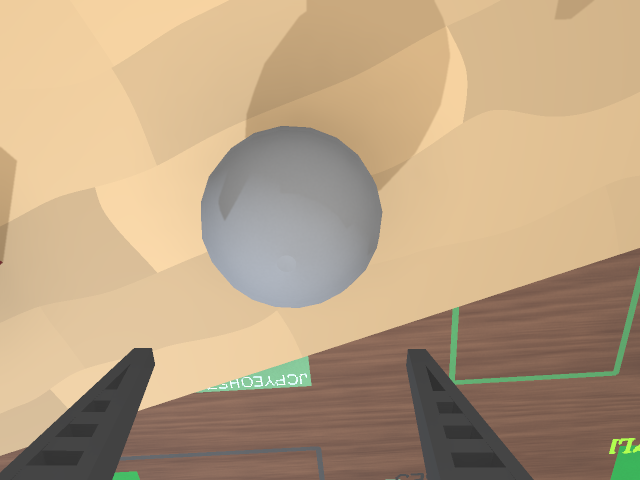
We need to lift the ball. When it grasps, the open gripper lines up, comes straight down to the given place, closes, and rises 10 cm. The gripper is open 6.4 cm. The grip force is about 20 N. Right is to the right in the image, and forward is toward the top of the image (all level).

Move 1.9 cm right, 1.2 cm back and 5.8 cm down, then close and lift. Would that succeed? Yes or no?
No

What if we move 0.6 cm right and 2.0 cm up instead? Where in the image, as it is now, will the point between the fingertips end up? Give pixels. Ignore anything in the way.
(302, 419)

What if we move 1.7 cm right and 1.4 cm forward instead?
(349, 311)
